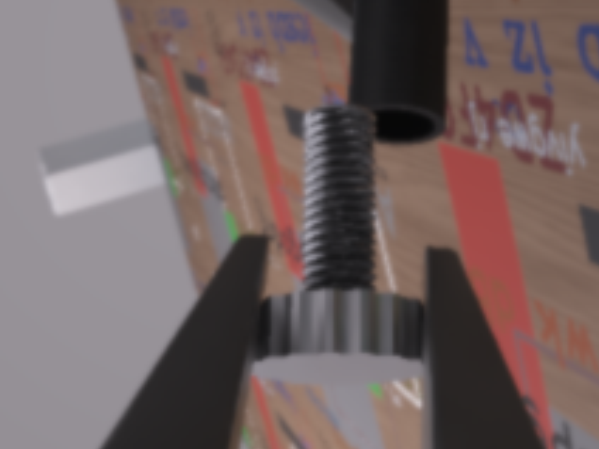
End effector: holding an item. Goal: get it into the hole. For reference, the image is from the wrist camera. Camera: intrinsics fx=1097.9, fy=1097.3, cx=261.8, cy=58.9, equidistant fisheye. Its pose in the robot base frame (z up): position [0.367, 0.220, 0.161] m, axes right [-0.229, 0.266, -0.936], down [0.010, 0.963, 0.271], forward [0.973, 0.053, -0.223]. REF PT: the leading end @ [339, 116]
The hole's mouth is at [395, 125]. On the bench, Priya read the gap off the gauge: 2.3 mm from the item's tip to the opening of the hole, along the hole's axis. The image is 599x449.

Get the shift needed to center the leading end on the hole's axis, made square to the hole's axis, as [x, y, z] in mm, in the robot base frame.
[3.8, 6.3, -8.1]
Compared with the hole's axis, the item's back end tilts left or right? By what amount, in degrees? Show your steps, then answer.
Leading end at [339, 116]
30 mm back along its center line: [339, 330]
If it were straight, that would be at [323, 329]
The difference has a component of 15.9 px right
At about 7.82 px/mm, that's 15.9 / 7.82 = 2.0 mm
Its back end leans asin(2.0 / 30) = 4° that way, so its leading end points left
Answer: Right, 4°
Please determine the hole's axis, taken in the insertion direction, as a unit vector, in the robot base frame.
[0.40, -0.81, -0.43]
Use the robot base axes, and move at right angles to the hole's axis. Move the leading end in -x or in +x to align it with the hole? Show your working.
Move right ≈ 8.0 mm, along [-0.32, 0.31, -0.89]
Move away from the camera ≈ 7.5 mm, along [0.86, 0.50, -0.13]
x: 8.0 × -0.32 + 7.5 × 0.86 = 3.9 mm
Answer: +x
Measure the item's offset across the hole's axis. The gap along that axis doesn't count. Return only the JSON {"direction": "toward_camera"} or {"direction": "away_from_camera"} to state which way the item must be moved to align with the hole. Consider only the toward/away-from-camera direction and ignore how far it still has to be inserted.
{"direction": "away_from_camera"}
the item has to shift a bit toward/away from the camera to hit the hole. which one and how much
away, 7.5 mm
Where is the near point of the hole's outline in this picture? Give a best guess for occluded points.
[397, 109]
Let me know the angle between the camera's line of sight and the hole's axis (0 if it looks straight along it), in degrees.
66°
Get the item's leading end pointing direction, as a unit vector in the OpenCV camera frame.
[0.03, -0.90, 0.44]
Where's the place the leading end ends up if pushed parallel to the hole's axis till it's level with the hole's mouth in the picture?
[340, 100]
